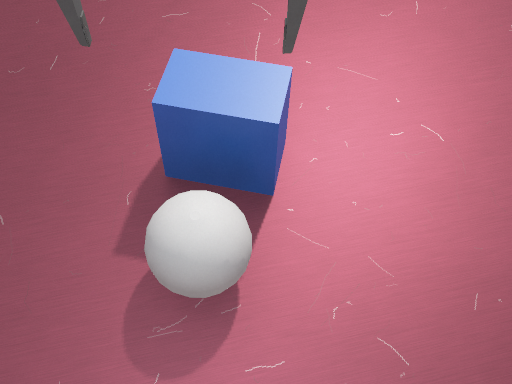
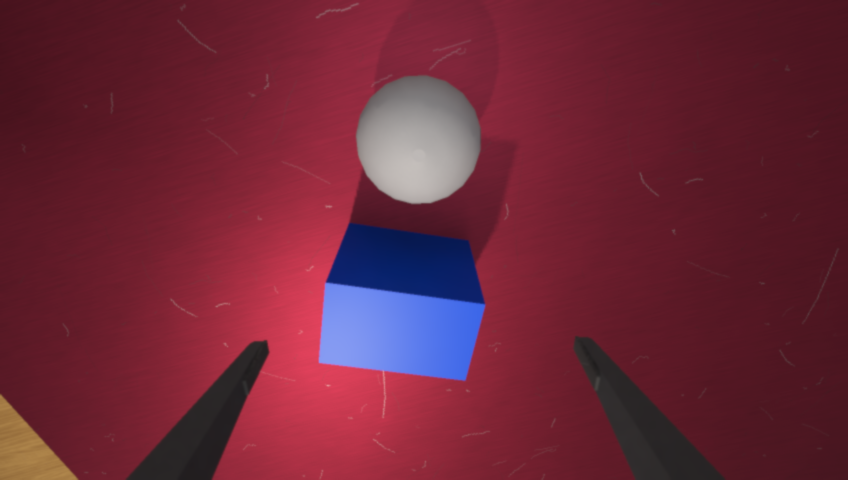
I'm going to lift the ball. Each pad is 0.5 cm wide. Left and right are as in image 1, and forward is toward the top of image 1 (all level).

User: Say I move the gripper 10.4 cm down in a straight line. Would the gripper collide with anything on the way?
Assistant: No
